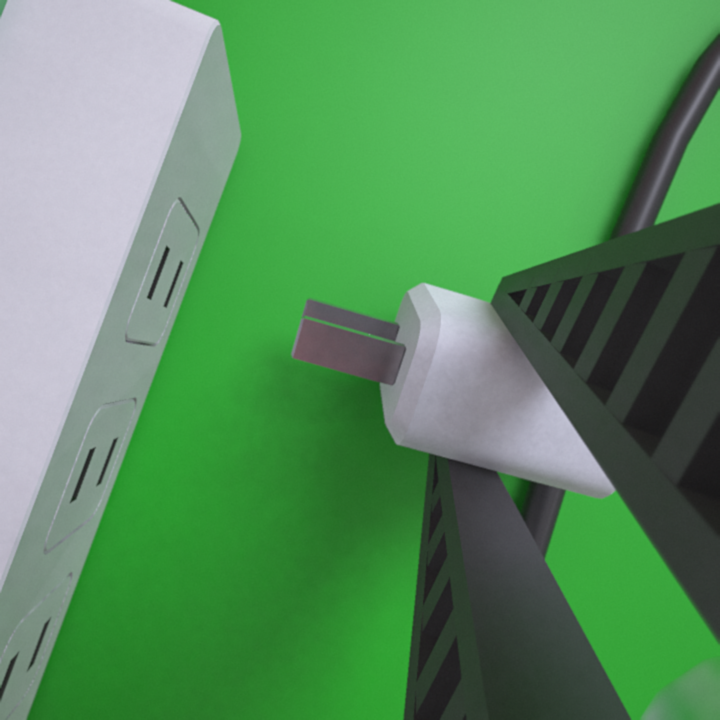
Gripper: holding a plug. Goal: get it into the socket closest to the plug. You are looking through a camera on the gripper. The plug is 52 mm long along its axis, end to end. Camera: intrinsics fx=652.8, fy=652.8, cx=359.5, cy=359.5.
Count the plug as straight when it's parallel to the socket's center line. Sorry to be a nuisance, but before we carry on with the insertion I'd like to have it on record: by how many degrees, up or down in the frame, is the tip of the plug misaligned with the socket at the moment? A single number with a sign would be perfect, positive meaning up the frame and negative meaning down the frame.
-4°
